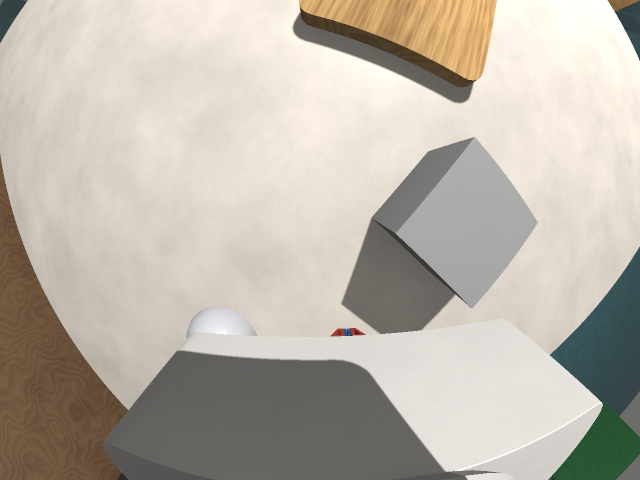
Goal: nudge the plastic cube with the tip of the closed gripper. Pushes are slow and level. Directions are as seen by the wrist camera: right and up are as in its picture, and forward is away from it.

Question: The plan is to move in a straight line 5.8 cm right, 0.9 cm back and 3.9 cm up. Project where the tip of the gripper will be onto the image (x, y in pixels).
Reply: (458, 260)

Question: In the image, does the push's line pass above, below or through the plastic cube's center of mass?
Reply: Below it

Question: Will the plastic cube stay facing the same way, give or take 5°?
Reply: No.

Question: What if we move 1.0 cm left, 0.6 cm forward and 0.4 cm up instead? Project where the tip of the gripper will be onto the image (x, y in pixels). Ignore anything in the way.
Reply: (327, 324)
